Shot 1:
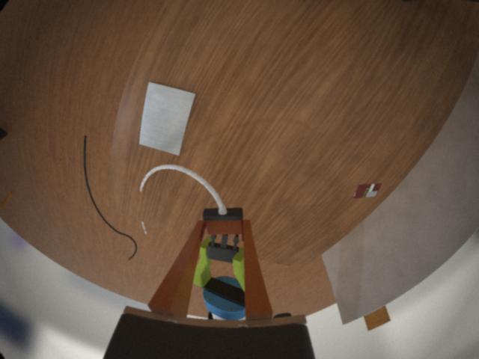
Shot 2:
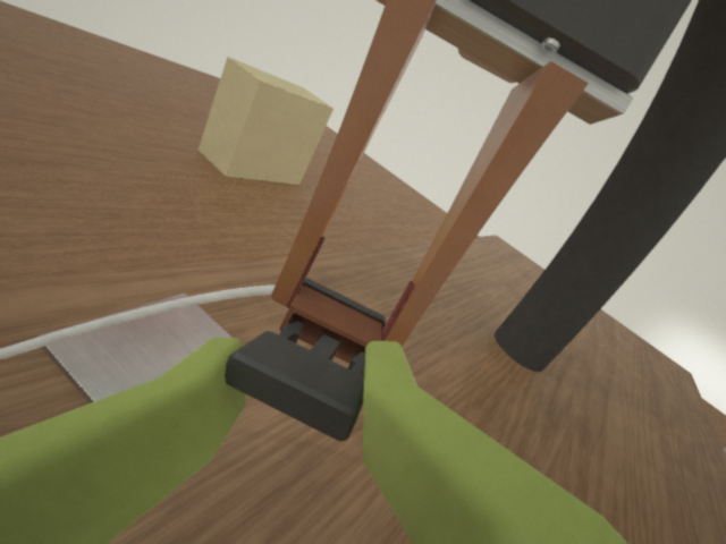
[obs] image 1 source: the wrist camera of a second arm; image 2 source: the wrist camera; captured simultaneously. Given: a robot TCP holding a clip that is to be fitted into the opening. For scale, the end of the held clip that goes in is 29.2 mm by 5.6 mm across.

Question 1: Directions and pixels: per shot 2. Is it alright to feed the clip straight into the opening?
No. Tilt the clip's tail end 9° right and 9° to the far side, pivoting on its leading end. Turn it 5° clockwise, as seen from its tail end. Then guide it straight in.
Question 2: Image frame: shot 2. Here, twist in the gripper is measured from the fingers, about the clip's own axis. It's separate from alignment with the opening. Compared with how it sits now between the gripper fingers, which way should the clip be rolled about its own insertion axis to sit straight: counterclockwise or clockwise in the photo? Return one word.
counterclockwise
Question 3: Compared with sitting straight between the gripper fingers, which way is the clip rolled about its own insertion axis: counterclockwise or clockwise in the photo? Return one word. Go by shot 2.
clockwise
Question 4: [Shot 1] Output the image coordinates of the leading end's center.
(225, 233)
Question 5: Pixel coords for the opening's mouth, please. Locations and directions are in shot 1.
(224, 230)
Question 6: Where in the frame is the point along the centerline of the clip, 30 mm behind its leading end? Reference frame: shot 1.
(222, 253)
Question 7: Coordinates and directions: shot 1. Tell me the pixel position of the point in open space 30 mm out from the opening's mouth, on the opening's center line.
(227, 250)
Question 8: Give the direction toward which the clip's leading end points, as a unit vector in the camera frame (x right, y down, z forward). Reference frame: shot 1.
[0.16, -0.91, -0.38]
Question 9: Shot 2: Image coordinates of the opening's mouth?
(330, 339)
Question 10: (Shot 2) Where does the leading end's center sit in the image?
(329, 345)
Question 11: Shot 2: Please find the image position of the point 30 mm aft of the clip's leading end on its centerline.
(298, 383)
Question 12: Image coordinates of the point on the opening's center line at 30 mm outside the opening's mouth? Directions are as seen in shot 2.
(313, 395)
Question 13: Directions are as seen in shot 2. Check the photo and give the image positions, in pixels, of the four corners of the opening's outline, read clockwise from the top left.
(293, 311), (375, 351), (365, 366), (285, 327)
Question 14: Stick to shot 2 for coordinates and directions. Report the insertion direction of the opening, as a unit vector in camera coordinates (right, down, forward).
[0.06, -0.32, 0.95]
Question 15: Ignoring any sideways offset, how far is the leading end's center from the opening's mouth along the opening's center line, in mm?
3.3 mm
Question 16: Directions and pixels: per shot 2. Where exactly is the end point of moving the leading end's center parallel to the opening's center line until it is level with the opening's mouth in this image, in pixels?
(330, 340)
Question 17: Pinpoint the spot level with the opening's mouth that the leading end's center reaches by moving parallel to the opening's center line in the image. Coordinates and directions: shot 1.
(225, 230)
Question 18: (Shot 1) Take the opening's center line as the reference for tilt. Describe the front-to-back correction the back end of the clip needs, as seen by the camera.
Leaning away from the camera
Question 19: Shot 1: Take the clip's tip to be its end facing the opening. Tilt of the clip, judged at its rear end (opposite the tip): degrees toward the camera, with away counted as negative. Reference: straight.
5°
